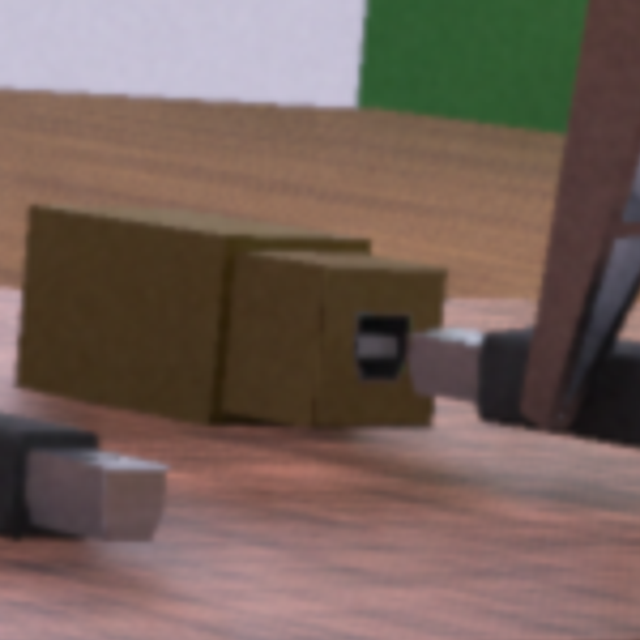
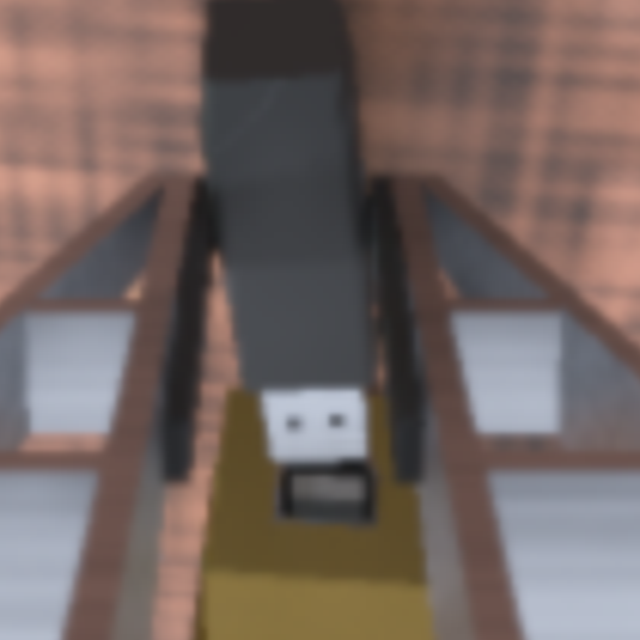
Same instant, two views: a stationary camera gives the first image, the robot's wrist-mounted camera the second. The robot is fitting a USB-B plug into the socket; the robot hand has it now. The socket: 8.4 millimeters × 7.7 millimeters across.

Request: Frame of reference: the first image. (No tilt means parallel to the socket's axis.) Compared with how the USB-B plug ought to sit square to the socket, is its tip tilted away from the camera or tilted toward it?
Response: Toward it
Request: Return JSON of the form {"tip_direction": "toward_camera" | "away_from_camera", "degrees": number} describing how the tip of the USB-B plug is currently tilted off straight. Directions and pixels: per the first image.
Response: {"tip_direction": "toward_camera", "degrees": 5}
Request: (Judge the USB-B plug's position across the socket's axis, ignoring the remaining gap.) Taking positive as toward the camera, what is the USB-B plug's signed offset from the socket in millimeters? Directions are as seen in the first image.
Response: -0.9 mm
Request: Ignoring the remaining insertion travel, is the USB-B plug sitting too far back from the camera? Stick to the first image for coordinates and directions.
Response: Yes.
